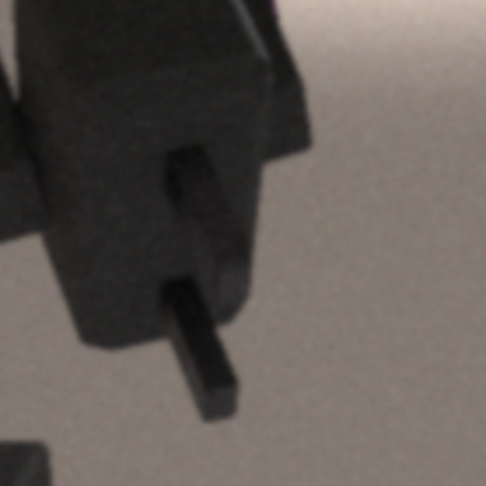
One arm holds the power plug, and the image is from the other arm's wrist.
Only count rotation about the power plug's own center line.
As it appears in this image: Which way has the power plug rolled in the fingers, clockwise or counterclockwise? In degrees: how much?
clockwise, 12°
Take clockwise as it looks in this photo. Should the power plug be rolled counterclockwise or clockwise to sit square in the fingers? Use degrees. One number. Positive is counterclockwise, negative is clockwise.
12
